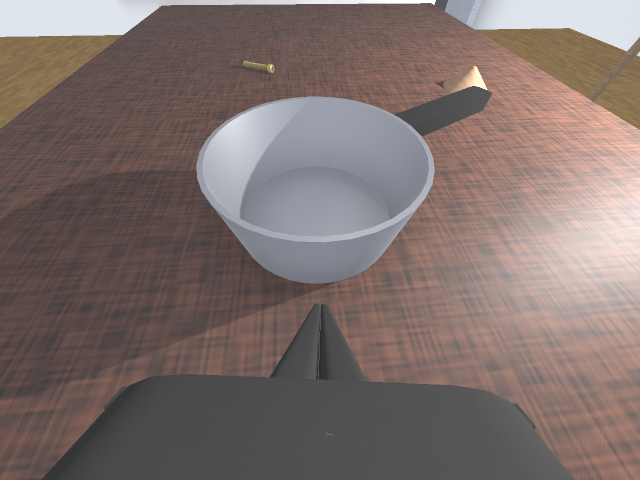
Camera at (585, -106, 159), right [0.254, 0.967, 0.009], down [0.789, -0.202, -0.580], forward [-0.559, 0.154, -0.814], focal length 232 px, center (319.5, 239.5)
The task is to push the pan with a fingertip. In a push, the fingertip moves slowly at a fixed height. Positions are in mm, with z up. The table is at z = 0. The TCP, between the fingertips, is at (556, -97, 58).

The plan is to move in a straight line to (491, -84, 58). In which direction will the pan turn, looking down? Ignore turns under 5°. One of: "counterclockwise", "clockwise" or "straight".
straight

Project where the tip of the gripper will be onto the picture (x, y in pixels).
(314, 206)

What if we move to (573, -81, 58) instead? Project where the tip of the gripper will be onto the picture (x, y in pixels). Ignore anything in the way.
(370, 350)

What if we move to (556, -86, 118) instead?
(372, 225)

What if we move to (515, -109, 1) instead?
(289, 292)

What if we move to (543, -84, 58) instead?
(340, 285)
